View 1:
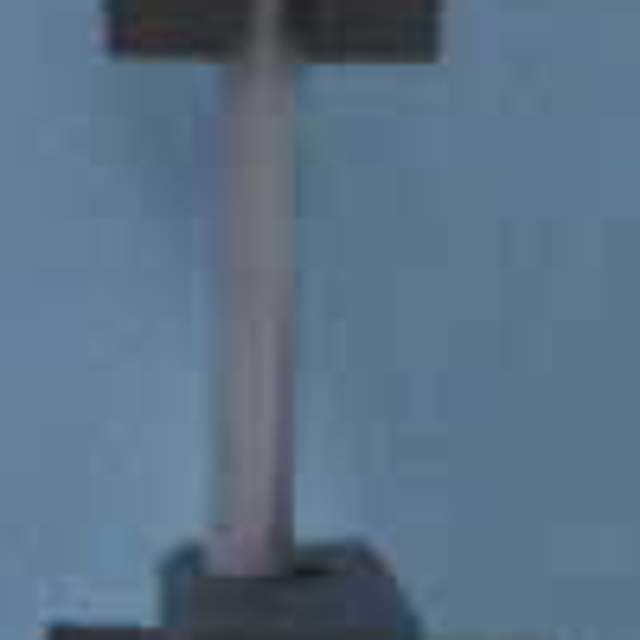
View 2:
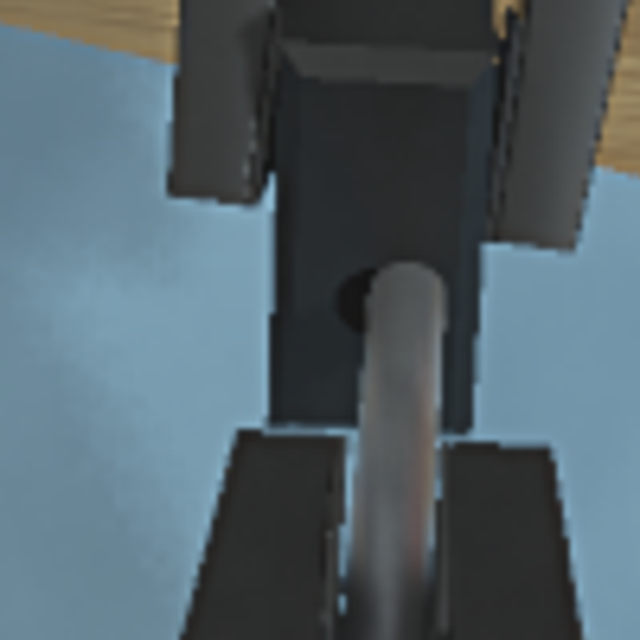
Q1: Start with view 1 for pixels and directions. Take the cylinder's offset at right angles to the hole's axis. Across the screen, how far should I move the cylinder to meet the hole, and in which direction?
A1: 2.4 mm to the right
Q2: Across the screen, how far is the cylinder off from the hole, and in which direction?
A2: 2.4 mm to the left
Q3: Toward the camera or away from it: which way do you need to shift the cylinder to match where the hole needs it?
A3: Away
